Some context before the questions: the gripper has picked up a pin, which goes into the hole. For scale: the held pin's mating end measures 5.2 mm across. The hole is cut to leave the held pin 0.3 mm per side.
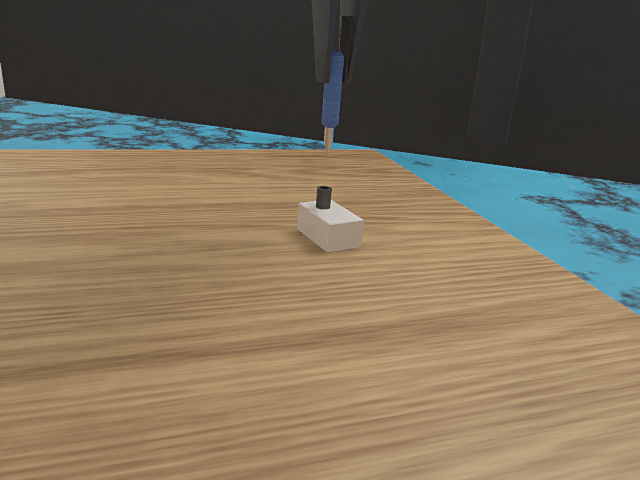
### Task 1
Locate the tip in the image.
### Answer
[327, 154]
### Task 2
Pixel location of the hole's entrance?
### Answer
[324, 187]
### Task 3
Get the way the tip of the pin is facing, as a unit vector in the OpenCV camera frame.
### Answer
[-0.08, 0.92, 0.38]
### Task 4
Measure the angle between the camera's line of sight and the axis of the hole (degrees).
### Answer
73 degrees
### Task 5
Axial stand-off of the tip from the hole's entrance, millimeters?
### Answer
20.4 mm
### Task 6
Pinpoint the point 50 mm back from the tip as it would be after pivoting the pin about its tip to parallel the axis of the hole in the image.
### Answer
[334, 64]
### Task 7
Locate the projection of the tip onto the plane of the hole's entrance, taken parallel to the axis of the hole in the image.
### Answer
[324, 187]
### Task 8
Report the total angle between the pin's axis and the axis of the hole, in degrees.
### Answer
0 degrees
